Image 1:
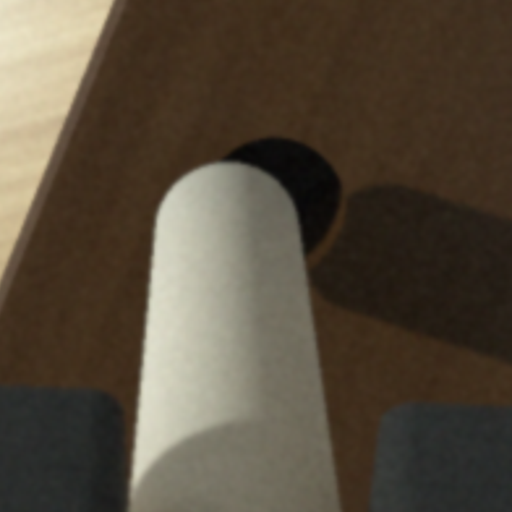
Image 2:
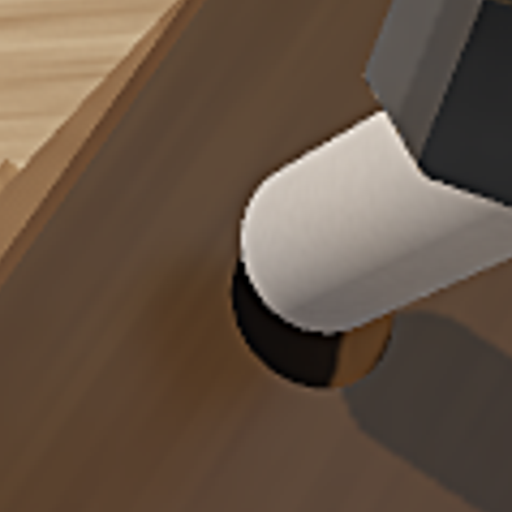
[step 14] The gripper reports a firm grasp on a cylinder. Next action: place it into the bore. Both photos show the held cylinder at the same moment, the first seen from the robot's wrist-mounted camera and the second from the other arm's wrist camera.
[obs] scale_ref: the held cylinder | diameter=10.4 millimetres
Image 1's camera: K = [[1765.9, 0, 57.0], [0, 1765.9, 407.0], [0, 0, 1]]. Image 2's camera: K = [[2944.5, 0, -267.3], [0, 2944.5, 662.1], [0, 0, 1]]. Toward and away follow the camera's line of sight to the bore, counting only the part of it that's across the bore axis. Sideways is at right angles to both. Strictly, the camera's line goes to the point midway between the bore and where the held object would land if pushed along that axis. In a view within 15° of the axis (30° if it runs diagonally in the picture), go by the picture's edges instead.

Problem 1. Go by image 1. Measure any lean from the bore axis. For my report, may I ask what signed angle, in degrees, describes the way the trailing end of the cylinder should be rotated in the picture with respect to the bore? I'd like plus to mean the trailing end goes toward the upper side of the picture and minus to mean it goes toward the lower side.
+7°

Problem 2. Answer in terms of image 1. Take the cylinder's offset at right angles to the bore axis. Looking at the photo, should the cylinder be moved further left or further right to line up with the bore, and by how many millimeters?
Further right, 3 mm

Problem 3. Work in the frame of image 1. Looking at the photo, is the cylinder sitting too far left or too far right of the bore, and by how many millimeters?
Too far left, 3 mm

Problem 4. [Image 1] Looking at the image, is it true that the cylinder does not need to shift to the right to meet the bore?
No

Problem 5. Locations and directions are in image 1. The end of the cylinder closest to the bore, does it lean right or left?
It leans left.

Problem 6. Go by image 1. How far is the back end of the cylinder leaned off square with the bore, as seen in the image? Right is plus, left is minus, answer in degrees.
2°
